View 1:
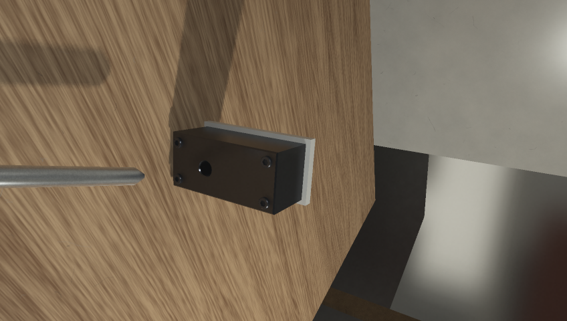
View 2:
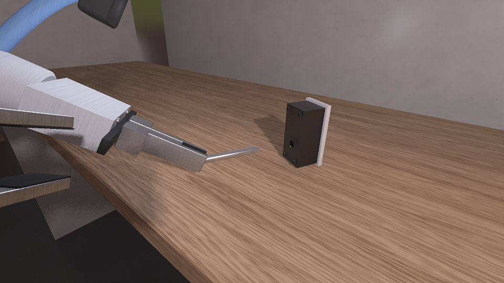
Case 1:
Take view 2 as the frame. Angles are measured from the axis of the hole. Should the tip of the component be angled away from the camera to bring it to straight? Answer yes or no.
yes
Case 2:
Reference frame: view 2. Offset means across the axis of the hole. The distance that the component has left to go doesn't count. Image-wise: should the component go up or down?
Down
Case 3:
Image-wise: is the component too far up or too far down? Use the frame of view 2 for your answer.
Too far up
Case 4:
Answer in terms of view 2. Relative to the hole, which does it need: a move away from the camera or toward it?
toward
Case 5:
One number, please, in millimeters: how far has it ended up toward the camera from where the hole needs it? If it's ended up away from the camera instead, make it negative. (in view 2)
-4.2 mm
